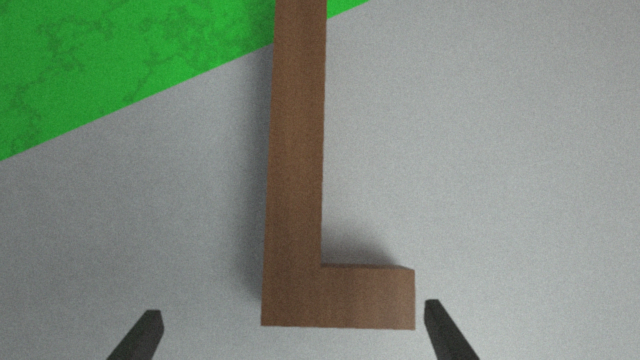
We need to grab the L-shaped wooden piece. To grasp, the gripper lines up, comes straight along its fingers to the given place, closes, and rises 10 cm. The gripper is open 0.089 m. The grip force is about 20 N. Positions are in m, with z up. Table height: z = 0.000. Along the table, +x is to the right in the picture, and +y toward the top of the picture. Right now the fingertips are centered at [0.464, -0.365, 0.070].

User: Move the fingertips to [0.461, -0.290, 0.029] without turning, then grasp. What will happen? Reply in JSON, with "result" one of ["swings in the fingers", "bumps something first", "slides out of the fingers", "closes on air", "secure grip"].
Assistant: {"result": "secure grip"}

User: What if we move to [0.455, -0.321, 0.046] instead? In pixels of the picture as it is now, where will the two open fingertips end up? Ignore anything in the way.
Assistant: [171, 198] and [382, 190]
